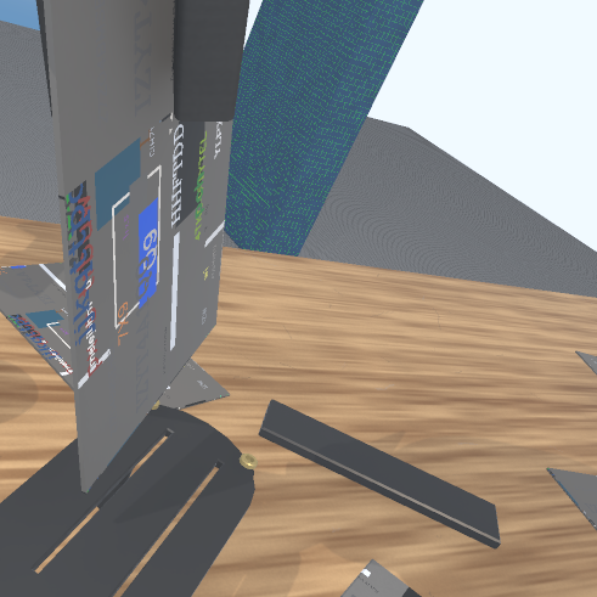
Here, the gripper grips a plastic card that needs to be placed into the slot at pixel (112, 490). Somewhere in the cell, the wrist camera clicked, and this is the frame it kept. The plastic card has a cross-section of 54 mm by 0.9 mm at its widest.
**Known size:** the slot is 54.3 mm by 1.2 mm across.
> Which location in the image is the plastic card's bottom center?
(156, 399)
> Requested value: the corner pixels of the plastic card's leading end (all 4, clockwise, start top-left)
(209, 327), (213, 328), (90, 489), (85, 487)
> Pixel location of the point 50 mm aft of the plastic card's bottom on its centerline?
(161, 163)
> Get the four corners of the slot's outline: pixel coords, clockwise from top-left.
(166, 431), (170, 433), (42, 568), (36, 564)
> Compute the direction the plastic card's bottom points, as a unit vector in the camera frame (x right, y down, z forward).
[0.00, 0.75, 0.66]
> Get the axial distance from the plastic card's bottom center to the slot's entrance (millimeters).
17 mm
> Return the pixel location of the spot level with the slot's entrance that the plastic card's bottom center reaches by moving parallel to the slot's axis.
(129, 462)
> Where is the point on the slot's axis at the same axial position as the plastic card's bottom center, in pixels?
(140, 424)
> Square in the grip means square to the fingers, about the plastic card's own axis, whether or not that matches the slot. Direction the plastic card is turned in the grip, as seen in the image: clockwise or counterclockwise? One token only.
clockwise
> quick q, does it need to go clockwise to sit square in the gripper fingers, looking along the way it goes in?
no
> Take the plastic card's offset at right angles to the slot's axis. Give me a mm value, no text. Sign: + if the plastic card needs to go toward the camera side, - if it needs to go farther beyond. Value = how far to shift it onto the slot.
10
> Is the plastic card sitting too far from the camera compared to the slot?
Yes
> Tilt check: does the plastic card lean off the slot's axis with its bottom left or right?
right
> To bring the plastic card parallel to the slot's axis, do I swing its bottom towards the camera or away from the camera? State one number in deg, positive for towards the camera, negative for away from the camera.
+12
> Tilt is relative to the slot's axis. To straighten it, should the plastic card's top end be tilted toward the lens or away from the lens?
Away from the lens, 12 degrees.
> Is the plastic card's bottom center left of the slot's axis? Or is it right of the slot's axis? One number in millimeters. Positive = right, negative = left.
+1
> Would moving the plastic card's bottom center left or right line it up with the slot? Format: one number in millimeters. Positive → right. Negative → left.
-1
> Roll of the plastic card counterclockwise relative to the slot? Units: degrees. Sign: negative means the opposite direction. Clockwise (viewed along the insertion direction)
+1
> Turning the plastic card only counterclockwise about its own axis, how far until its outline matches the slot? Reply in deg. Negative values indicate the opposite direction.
-1
